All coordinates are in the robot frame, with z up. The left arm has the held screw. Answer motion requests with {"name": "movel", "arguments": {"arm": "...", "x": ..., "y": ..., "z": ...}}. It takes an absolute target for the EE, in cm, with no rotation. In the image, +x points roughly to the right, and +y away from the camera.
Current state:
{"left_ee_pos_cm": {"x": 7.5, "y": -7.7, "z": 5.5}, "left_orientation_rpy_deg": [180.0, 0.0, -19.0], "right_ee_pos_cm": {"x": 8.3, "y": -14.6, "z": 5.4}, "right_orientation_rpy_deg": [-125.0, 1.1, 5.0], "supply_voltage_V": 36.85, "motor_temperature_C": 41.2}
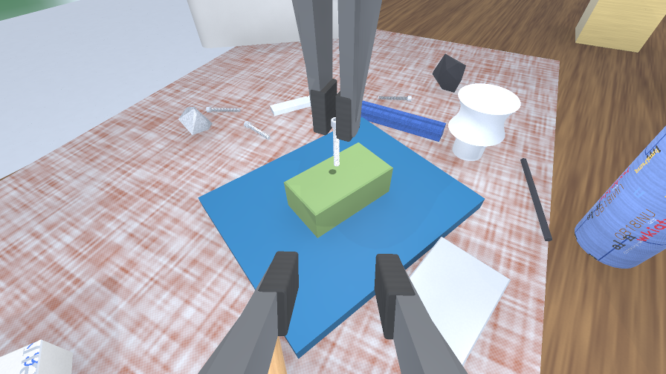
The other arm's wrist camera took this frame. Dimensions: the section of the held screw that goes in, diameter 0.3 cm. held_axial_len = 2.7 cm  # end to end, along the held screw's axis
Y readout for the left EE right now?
-7.7
